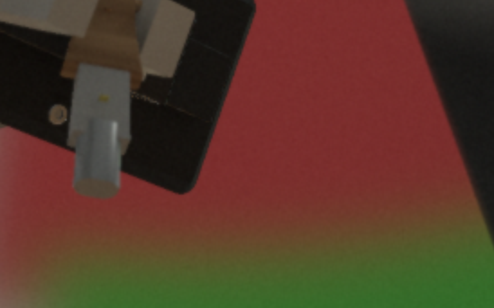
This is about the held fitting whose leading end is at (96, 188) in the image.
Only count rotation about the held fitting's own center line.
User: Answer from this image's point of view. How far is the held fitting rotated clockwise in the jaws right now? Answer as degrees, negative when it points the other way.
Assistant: -21
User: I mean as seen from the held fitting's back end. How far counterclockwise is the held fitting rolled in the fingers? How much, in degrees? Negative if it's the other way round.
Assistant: -21
